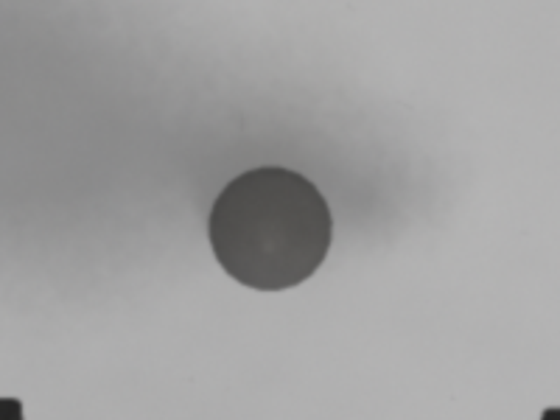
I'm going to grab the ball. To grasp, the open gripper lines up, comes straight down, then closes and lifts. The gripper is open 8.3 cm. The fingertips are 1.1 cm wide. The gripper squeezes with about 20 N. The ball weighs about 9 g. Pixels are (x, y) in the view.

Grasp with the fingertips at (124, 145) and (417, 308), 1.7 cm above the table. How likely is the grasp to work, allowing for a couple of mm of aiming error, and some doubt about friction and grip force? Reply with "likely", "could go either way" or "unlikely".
likely
